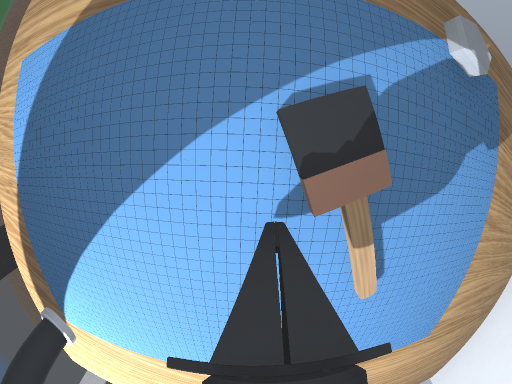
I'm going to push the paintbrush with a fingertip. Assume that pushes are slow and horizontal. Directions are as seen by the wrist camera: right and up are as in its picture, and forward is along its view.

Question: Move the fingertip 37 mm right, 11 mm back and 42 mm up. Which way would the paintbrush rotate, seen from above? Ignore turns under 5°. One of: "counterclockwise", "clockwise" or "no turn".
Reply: clockwise
